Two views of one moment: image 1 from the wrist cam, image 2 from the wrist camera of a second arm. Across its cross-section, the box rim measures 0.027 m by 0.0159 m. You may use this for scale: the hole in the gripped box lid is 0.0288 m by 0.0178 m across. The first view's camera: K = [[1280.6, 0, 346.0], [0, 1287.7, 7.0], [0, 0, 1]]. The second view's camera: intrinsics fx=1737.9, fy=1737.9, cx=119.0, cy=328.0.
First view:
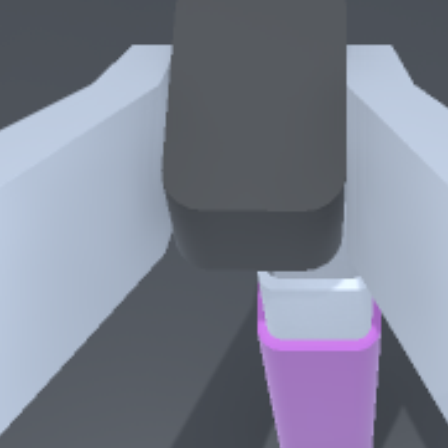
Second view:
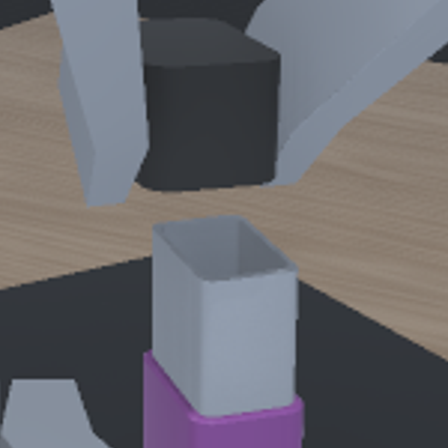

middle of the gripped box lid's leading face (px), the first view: [262, 154]
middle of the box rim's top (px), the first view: [317, 197]
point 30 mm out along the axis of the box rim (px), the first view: [312, 99]
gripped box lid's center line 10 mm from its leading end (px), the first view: [259, 118]
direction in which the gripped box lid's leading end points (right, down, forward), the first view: [-0.03, 0.54, 0.84]
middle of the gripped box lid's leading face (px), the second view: [181, 159]
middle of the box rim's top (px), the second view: [222, 246]
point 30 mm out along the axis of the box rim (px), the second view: [225, 58]
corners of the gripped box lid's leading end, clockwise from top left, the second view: [85, 138], [211, 128], [286, 183], [148, 195]
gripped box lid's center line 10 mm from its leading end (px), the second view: [183, 95]
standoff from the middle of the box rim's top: 15.0 mm
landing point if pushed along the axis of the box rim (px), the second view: [181, 252]
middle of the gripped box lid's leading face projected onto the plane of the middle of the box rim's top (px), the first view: [268, 199]
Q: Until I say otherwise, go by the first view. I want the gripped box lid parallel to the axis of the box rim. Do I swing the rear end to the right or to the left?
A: left
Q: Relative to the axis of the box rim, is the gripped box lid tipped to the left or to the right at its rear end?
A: right
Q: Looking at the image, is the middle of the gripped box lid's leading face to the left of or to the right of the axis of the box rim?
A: left
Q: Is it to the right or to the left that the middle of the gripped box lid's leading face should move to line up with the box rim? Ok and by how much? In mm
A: right, 6.9 mm
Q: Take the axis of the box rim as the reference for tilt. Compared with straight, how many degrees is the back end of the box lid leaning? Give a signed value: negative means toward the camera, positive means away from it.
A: +2°
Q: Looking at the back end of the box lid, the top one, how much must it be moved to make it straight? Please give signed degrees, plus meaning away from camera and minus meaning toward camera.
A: -2°
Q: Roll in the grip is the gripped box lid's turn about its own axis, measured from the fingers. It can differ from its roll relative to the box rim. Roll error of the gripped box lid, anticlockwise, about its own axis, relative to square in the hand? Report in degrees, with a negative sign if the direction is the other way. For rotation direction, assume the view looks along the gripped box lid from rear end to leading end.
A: 0
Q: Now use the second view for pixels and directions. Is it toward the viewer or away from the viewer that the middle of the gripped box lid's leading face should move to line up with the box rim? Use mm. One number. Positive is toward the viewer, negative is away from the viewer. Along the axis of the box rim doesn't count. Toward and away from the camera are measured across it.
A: -2.6
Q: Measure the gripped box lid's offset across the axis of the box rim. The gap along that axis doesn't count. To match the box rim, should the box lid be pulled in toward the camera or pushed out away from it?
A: Pushed out
